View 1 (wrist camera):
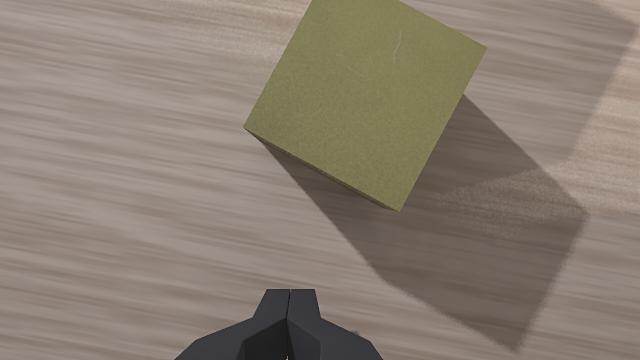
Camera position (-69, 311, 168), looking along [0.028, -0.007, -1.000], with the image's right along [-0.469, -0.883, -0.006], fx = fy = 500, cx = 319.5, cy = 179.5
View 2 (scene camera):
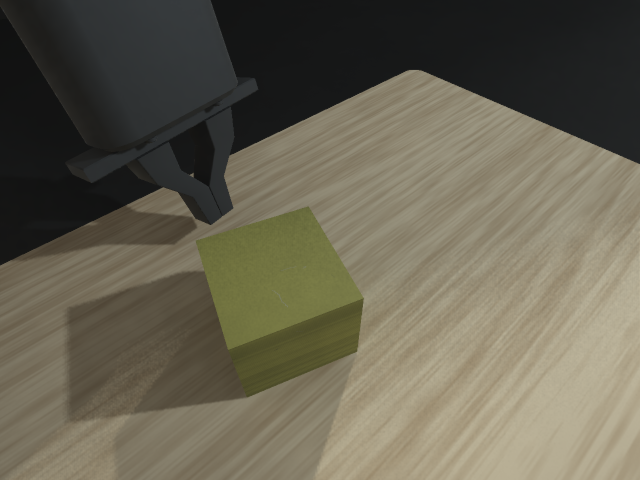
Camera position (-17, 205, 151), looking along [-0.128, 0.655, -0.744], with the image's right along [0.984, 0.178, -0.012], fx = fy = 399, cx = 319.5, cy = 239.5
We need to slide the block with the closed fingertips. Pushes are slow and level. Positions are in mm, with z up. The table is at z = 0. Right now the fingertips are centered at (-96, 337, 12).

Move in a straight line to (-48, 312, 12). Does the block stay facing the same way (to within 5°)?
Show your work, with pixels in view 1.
The push goes from (290, 308) to (289, 137).
In view 1, it goes mostly up.
The center of mass is at (359, 101). Projected to the push's height, it's at (358, 105).
The push's line passes left of the center of mass.
Pushing up, left of the center of mass, turns it clockwise.
Answer: No.
